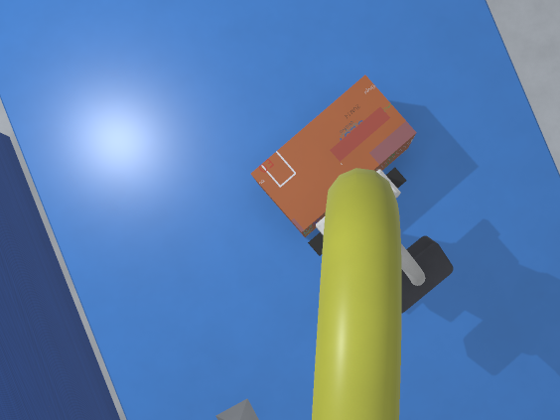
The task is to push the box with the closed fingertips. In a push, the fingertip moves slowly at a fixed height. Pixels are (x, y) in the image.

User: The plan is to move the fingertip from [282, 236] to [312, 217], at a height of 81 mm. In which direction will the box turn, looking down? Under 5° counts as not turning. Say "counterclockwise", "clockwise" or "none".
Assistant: counterclockwise
